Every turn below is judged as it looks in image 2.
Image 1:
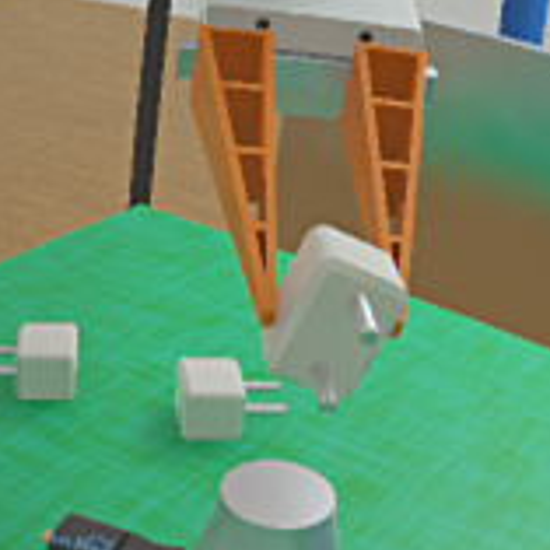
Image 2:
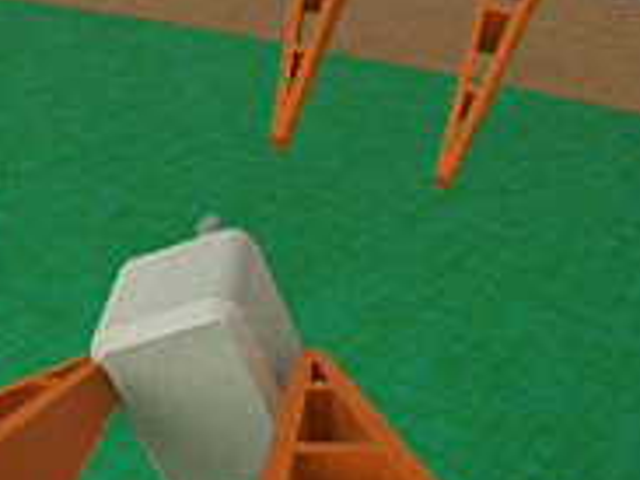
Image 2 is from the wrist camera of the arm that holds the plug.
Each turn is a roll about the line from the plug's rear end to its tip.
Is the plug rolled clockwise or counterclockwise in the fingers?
Counterclockwise
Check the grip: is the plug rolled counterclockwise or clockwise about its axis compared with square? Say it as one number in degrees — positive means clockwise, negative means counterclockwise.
-19
